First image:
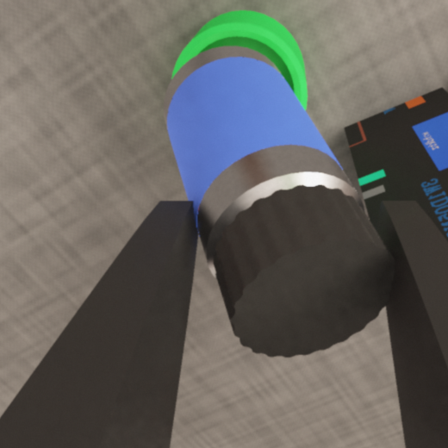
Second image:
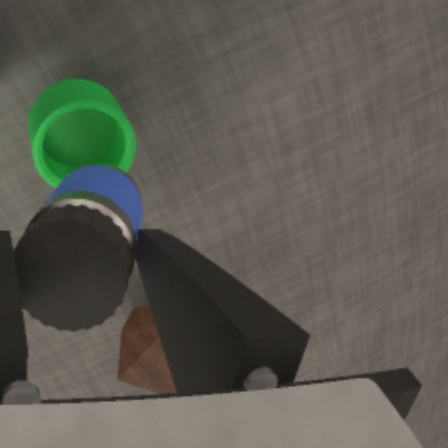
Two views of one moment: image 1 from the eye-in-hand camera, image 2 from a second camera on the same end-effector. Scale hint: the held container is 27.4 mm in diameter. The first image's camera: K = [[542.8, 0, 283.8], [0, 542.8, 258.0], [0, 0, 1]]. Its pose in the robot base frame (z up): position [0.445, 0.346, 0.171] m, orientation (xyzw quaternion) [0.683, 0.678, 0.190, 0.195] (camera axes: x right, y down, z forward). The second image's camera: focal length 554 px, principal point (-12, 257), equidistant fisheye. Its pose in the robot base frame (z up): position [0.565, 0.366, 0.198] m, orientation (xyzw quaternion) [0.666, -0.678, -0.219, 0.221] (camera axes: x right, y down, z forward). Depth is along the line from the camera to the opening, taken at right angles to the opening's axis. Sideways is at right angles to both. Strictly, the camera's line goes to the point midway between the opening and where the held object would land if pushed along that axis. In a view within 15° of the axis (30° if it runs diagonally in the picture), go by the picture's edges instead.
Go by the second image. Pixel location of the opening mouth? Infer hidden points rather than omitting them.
(85, 149)

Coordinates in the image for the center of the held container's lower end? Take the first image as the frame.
(224, 103)

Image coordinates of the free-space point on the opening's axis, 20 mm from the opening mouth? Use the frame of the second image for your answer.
(94, 176)

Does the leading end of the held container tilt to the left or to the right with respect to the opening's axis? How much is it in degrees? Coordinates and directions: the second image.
Right, 11 deg

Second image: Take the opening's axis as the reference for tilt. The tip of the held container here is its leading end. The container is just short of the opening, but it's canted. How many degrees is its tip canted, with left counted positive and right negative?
-11°

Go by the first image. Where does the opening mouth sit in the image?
(239, 96)

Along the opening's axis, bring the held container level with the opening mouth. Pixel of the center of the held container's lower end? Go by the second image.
(86, 164)

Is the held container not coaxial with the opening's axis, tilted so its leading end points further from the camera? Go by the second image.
Yes

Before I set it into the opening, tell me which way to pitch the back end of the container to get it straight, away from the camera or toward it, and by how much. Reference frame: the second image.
Away from the camera by 20°

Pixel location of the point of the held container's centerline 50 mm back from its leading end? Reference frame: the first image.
(297, 260)

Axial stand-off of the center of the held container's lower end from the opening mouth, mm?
27.4 mm

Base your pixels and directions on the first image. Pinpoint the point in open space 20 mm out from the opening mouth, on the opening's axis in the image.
(232, 119)

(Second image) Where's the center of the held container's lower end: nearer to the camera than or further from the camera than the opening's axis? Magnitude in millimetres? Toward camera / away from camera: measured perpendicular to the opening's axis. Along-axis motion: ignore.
Further, 5.8 mm

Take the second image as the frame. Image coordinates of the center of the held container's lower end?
(99, 204)

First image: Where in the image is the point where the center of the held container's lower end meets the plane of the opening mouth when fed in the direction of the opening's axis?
(235, 73)

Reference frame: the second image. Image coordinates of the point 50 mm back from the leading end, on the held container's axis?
(74, 261)

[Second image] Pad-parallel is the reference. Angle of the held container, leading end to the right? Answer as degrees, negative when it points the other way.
18

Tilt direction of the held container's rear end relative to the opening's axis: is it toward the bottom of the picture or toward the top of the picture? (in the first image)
Down
